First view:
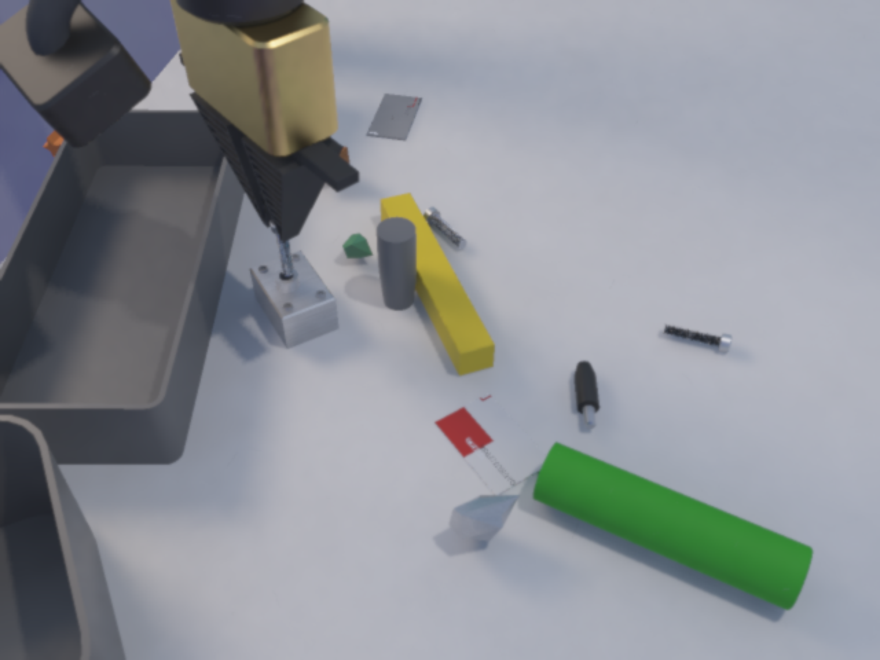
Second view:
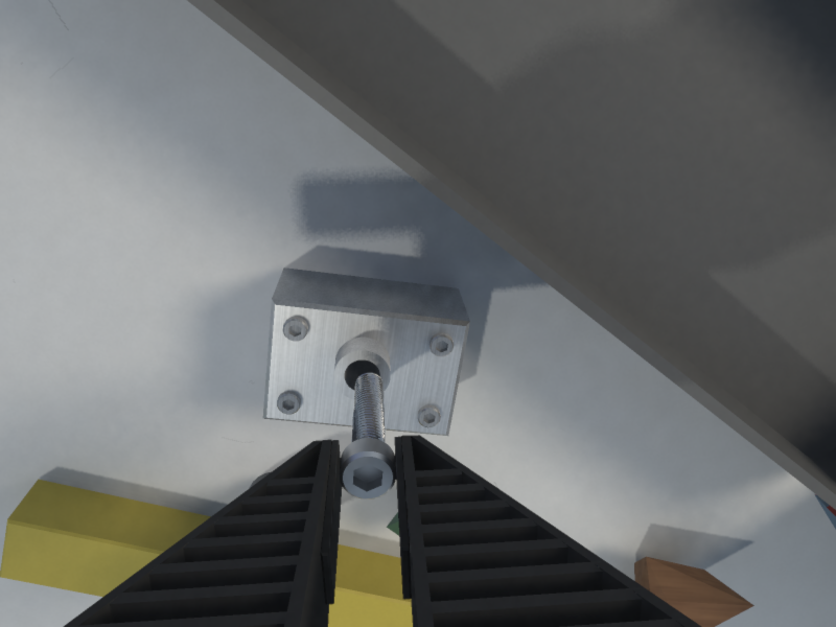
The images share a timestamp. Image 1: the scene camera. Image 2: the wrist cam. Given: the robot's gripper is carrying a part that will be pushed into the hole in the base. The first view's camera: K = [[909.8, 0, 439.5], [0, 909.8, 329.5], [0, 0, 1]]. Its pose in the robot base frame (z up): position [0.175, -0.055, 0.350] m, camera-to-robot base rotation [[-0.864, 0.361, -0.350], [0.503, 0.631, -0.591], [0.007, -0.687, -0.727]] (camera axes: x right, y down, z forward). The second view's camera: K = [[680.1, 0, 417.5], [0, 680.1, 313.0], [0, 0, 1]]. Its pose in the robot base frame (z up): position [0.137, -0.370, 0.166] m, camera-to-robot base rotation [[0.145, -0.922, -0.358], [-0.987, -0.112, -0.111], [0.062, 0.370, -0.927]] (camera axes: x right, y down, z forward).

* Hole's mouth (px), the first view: [286, 275]
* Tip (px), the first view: [288, 272]
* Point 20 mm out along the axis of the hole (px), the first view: [281, 245]
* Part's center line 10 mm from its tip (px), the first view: [285, 257]
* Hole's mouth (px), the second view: [362, 376]
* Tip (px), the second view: [369, 384]
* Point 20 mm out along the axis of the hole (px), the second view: [360, 426]
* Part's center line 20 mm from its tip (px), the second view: [368, 435]
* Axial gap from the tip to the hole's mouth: 0.2 mm
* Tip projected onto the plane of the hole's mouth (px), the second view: [369, 384]
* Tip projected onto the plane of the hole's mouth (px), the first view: [288, 272]
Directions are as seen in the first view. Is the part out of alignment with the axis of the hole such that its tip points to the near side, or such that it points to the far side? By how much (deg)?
0°
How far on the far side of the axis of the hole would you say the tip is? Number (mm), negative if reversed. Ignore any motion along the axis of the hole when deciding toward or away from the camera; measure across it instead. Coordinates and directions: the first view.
+2.1
